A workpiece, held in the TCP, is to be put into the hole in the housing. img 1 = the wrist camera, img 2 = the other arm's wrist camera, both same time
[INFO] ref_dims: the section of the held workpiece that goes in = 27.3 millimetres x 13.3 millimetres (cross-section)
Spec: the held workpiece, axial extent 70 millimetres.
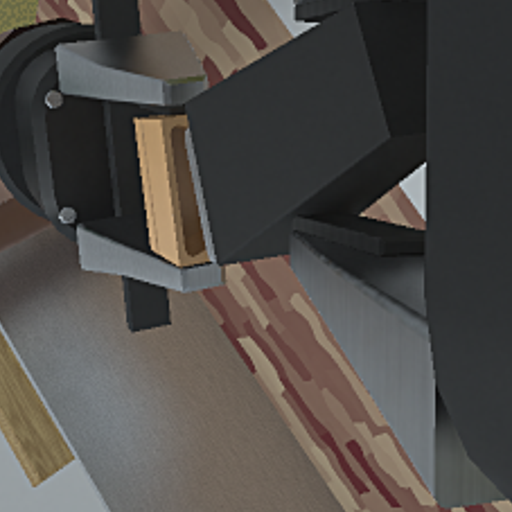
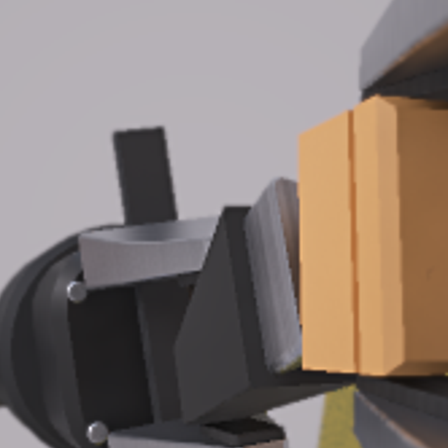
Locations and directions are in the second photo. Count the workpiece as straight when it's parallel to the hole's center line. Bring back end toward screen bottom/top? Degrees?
Toward screen top, 18°

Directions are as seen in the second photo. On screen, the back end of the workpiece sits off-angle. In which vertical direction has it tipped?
Down

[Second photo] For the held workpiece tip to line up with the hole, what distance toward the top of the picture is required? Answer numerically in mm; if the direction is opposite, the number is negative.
0

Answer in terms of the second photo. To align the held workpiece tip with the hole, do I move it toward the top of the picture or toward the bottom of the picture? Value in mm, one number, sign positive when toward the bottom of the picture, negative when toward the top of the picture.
0
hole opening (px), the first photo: (208,187)
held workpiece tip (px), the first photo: (225,191)
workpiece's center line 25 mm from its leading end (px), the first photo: (272,159)
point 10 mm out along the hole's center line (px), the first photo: (225,191)
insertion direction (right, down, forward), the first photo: [-0.27, 0.00, 0.96]
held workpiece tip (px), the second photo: (328,256)
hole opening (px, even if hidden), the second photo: (358,251)
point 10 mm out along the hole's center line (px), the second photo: (327,257)
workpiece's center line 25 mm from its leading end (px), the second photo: (272,313)
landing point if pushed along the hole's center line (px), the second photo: (359,251)
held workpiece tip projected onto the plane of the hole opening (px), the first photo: (208,187)

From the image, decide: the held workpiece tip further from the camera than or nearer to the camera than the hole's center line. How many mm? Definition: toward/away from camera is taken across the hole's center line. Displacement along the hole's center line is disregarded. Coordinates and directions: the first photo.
0 mm
